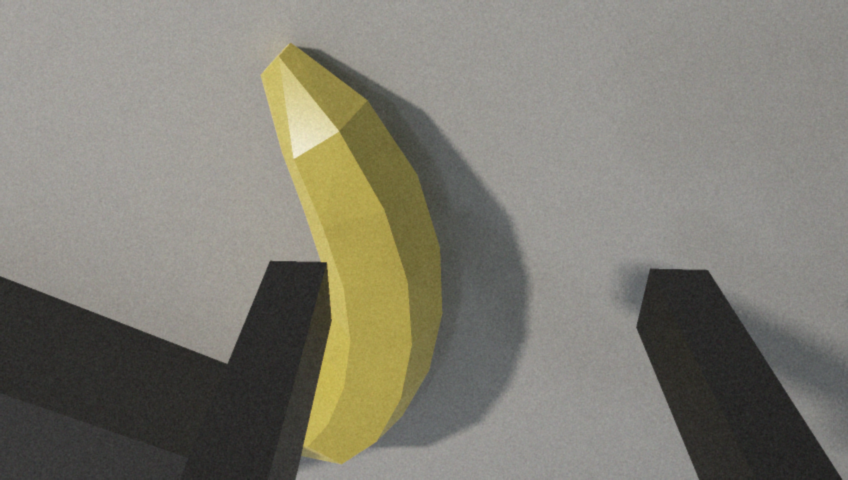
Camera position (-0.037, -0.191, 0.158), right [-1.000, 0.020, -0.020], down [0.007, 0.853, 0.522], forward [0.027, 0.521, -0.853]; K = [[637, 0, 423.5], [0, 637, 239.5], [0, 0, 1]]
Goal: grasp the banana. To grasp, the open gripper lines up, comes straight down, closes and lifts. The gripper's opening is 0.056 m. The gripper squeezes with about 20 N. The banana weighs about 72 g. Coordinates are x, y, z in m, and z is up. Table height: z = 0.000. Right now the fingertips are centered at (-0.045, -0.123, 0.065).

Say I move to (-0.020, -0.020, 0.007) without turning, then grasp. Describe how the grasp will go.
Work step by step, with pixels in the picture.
Open fingertips: (312, 432) and (475, 436)
Their height above the table: 0.007 m
Way in: a finger hits the banana at (304, 446).
Answer: A finger hits the banana on the way in.
